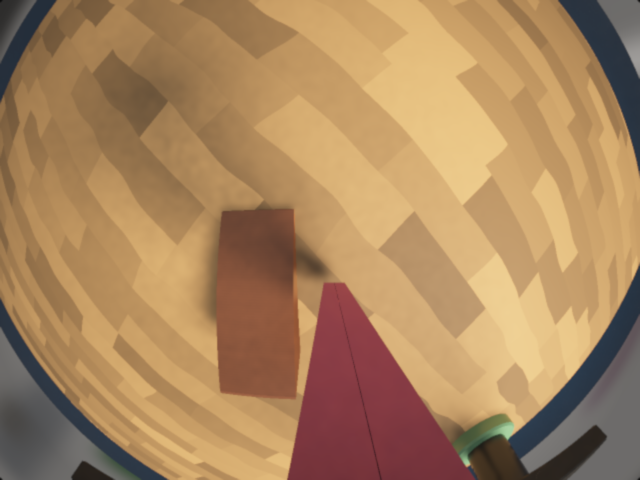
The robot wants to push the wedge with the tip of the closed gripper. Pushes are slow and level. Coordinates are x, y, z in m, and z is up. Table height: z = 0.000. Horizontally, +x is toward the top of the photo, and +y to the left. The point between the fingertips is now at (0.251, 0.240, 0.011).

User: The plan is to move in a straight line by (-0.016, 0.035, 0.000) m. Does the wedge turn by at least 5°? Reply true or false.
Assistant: false
